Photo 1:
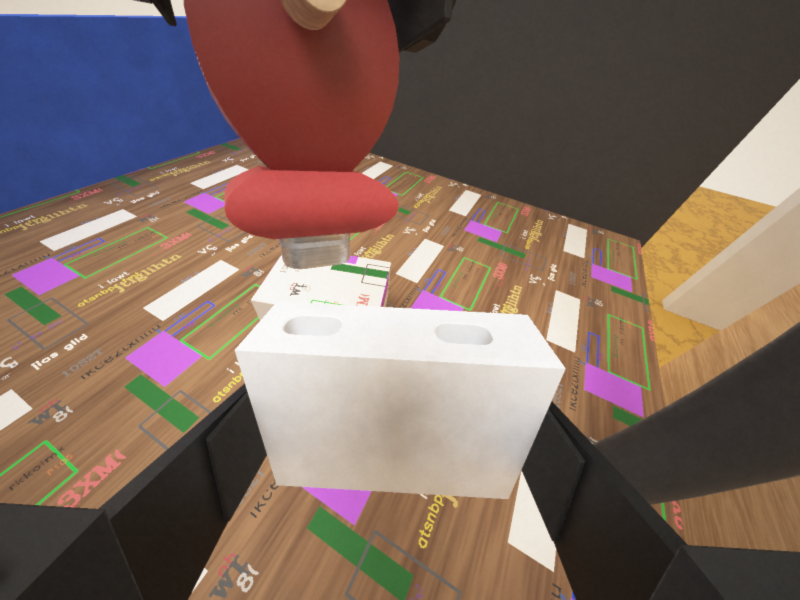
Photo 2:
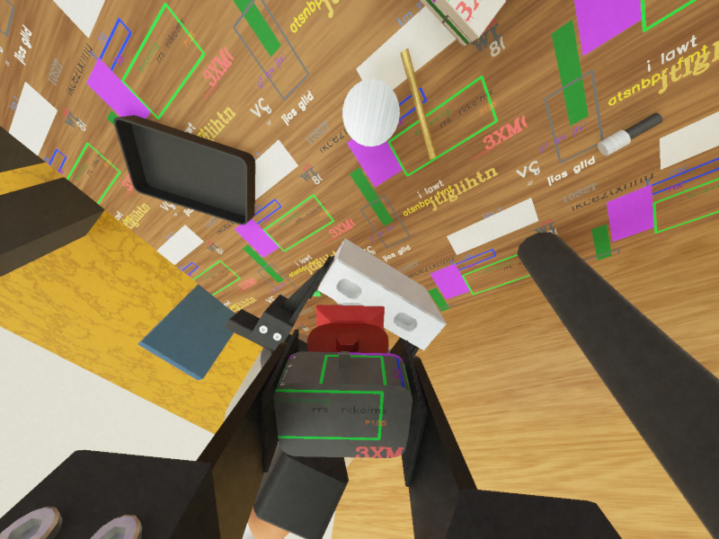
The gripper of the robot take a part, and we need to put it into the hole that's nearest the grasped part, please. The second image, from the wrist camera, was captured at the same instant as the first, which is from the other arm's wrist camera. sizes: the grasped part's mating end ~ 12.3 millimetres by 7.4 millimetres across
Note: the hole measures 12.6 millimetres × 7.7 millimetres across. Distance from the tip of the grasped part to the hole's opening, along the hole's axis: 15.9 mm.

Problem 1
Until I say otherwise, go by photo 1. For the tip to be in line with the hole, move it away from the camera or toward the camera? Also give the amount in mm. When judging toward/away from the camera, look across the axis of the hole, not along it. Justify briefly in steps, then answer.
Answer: Photo 1: tip at (317, 260), hole at (313, 324)
Photo 2: tip at (351, 310), hole at (349, 289)
Let g be the gap along the axis, d the offset away from photo 1's camera, and s the offset to the right in photo 1
s ≈ 2.4 mm
In photo 1 it looks 11.9 mm out along the axis: 0.84 g + 0.54 d - 0.01 s = 11.9
In photo 2 it looks 8.8 mm out along the axis: 0.39 g - 0.92 d + 0.06 s = 8.8
Solving: g = 15.9 mm, d = -2.7 mm
So: away, 2.7 mm
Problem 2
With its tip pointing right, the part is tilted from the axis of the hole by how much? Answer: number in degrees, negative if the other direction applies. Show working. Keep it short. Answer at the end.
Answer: Tip at (317, 260)
30 mm back along its center line: (299, 55)
If it were straight, that would be at (295, 55)
The difference has a component of 3.9 px right
At about 7.72 px/mm, that's 3.9 / 7.72 = 0.5 mm
Its tail end leans asin(0.5 / 30) = 1° that way, so its tip points left
So: -1
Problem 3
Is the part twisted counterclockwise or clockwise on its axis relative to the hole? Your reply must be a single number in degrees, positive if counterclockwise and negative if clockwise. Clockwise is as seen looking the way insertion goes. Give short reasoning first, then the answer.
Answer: Across its tip, its midline runs from (285, 264) to (347, 256)
Matched to the hole, that would run from (287, 258) to (348, 262)
So it's rolled about 31° counterclockwise
So: 31
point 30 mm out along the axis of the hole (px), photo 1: (294, 178)
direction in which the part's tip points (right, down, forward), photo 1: [-0.06, 0.88, 0.47]
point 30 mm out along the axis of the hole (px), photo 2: (344, 320)
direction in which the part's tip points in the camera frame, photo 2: [0.00, -0.32, 0.95]
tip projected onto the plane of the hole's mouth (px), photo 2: (352, 294)
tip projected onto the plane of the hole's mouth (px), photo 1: (325, 329)
